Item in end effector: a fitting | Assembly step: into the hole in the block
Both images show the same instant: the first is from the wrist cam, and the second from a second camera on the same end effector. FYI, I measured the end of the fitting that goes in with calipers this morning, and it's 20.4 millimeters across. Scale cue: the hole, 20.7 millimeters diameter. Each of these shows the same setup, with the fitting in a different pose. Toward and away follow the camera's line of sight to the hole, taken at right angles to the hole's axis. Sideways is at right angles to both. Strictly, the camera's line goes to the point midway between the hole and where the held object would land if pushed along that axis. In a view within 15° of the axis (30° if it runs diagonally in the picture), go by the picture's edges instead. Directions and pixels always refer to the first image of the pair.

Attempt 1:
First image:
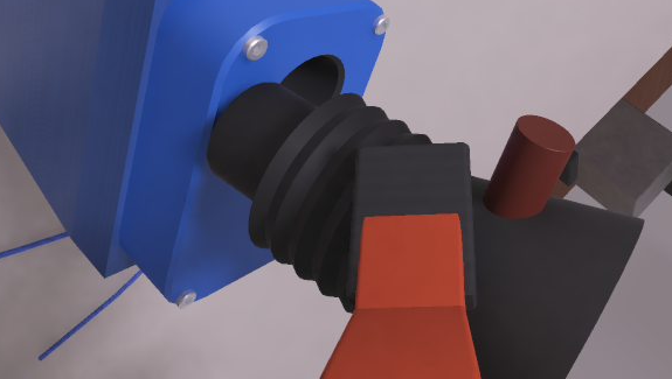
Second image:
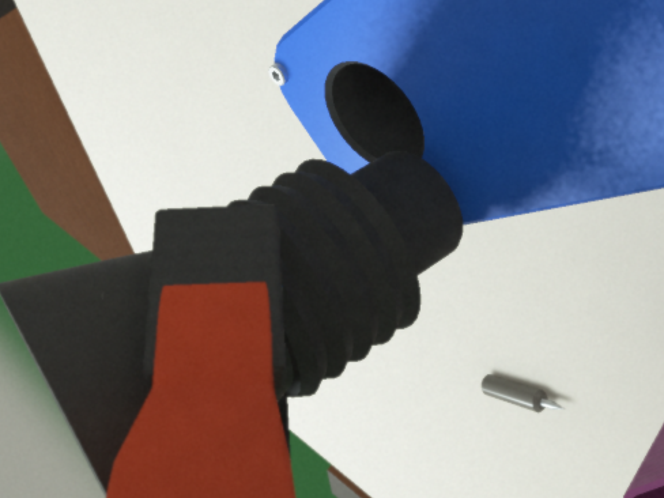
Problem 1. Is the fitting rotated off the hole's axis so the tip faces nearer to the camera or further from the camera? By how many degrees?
3° nearer

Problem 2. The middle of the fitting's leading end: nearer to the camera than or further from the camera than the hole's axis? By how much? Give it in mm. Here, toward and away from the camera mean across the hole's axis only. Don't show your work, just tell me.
12.2 mm nearer

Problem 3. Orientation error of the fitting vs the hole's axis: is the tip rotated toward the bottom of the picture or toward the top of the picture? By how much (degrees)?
7° down

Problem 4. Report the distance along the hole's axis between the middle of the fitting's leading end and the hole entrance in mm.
1.9 mm

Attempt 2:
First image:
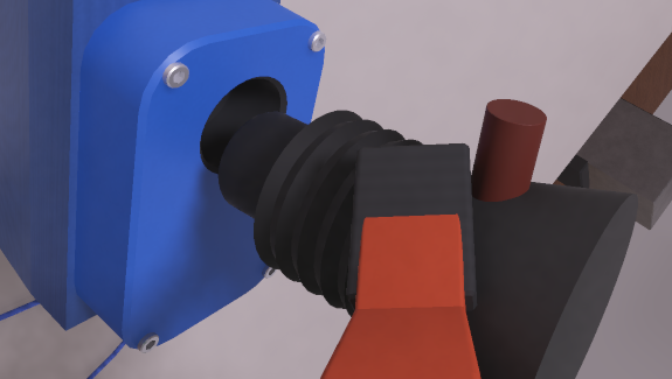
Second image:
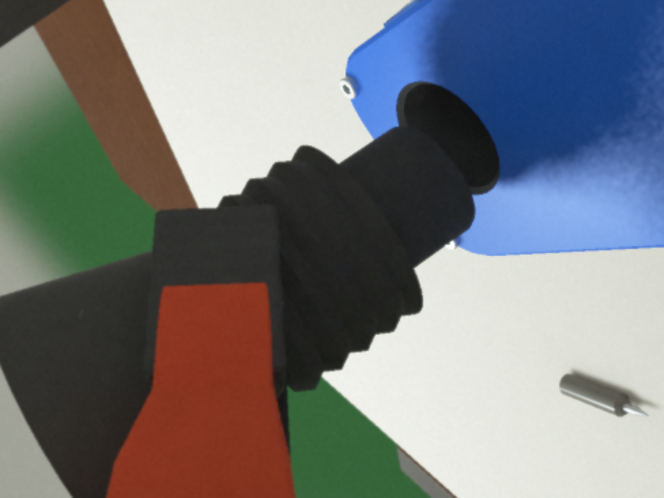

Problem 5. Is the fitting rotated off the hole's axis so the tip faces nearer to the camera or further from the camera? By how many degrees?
4° further

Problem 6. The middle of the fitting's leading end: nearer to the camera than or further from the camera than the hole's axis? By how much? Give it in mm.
0.8 mm nearer

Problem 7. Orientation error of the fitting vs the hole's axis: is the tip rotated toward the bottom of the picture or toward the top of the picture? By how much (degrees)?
6° down

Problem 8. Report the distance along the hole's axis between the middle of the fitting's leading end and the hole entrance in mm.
7.4 mm
